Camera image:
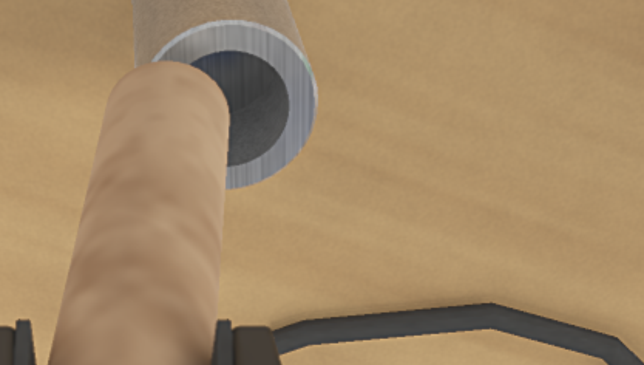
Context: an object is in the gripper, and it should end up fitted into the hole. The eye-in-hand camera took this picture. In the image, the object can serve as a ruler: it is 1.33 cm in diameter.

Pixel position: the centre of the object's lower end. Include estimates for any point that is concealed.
(167, 118)

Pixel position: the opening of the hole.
(227, 110)

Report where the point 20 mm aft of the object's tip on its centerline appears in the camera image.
(151, 224)

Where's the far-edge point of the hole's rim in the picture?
(233, 166)

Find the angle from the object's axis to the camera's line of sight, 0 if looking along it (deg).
30

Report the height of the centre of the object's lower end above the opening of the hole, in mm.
4.2

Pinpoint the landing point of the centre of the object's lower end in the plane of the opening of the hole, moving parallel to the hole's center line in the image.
(165, 102)

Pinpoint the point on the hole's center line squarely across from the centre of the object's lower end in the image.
(230, 126)

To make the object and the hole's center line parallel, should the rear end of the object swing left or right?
right

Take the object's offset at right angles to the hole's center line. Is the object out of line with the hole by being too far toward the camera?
Yes

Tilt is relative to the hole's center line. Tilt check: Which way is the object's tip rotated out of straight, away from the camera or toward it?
The tip is rotated 4° toward the camera.

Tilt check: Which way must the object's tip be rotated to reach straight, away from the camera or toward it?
The tip must be rotated 4° away from the camera.

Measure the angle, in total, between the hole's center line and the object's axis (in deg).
8
